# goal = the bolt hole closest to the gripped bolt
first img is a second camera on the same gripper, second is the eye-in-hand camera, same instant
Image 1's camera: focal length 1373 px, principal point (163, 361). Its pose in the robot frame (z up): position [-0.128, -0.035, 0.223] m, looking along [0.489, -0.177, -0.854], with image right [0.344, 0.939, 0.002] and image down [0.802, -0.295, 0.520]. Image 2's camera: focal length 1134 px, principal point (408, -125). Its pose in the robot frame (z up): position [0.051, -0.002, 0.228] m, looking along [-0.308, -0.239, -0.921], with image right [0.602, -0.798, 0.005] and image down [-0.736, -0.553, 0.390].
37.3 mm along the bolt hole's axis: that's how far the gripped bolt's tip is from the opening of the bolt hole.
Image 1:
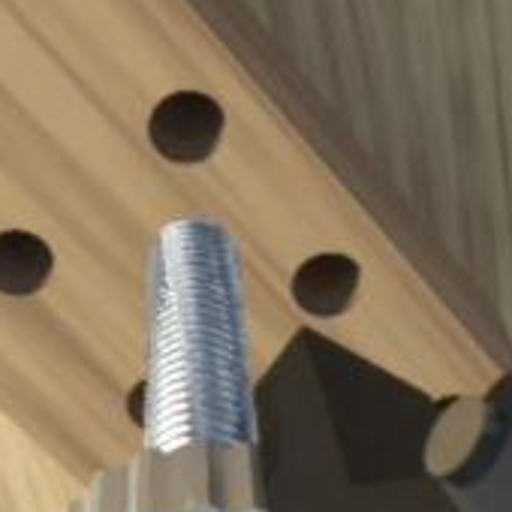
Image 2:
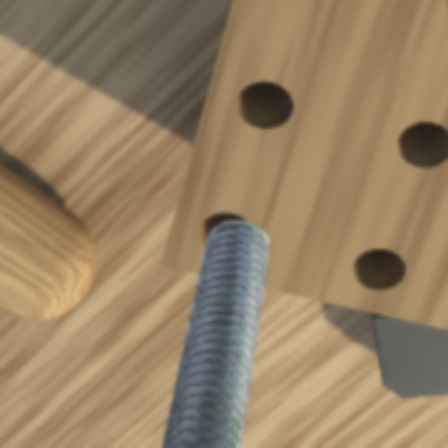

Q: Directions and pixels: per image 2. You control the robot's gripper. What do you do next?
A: It's lined up and straight, so slide it straight in.
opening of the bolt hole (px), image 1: (187, 127)
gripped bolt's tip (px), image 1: (193, 254)
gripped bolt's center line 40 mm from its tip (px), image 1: (201, 468)
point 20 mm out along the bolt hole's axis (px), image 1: (190, 189)
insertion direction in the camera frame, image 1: [0.00, -0.52, 0.85]
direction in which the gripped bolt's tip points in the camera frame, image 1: [0.00, -0.53, 0.85]
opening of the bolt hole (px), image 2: (265, 105)
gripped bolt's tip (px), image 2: (238, 243)
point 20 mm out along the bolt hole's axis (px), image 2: (252, 173)
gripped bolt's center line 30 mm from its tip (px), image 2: (210, 399)
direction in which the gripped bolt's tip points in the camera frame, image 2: [-0.01, -0.39, 0.92]
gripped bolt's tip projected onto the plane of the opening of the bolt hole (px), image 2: (265, 105)
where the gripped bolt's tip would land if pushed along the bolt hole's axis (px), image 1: (187, 127)
